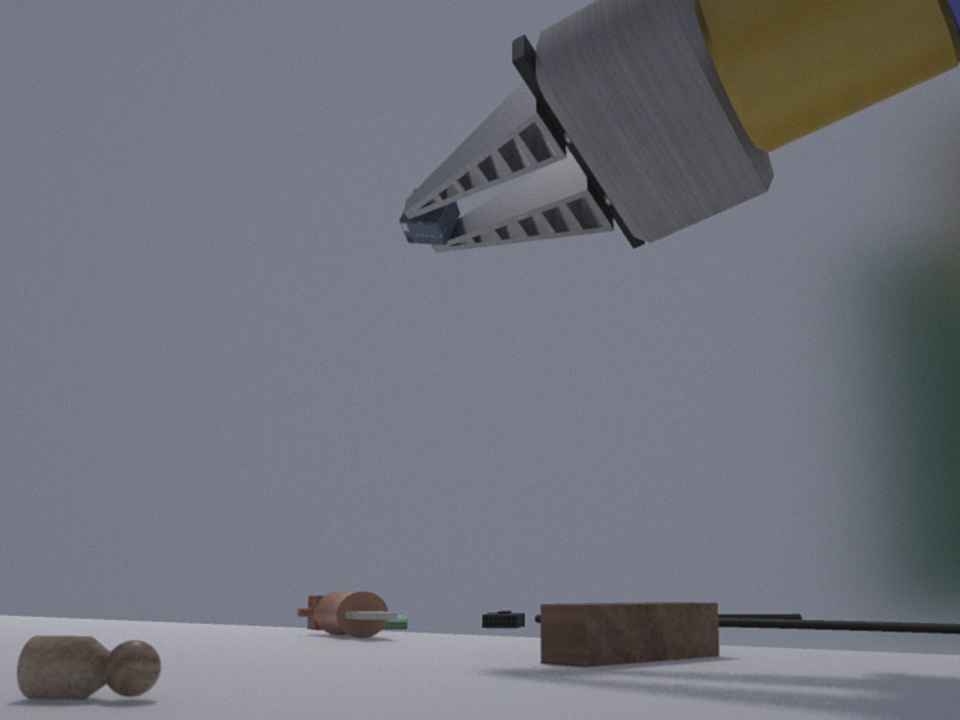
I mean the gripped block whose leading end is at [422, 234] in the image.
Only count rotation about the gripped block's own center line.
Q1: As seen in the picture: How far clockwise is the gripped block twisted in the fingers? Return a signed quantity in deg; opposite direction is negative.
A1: 19.1

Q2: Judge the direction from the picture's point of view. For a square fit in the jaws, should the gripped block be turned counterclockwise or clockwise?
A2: counterclockwise

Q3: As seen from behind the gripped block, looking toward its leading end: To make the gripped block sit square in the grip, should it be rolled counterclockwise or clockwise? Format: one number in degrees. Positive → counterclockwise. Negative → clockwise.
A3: -19.1
